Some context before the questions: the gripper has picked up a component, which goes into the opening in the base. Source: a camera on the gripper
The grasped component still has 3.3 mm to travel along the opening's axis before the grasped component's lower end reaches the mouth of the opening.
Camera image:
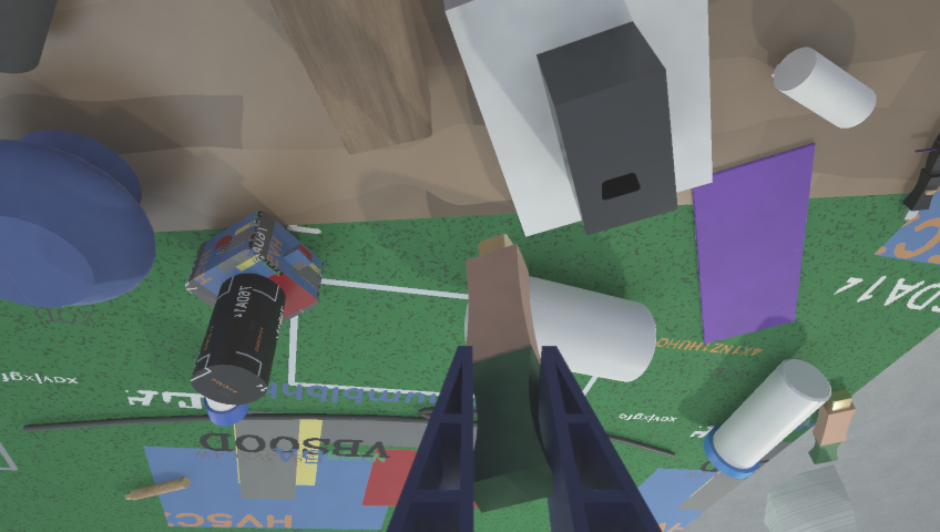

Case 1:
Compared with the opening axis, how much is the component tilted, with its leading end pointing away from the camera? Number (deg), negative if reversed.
13
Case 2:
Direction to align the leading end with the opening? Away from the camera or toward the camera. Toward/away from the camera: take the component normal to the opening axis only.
toward
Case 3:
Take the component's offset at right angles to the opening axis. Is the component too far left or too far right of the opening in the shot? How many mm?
Left, 39.5 mm
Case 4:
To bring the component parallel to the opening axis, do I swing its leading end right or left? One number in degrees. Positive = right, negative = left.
0
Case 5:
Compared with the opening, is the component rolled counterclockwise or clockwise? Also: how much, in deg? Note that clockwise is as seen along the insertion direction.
counterclockwise, 3°
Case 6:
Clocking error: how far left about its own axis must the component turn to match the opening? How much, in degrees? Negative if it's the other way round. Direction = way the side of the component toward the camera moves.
-3
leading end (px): (495, 245)
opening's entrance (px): (620, 186)
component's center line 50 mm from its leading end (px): (503, 358)
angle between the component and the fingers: 0°
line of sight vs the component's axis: 31°
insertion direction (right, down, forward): [-0.07, -0.71, 0.70]
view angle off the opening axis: 41°
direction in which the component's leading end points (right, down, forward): [0.00, -0.54, 0.84]
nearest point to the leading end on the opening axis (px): (623, 193)
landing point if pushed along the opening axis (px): (494, 238)
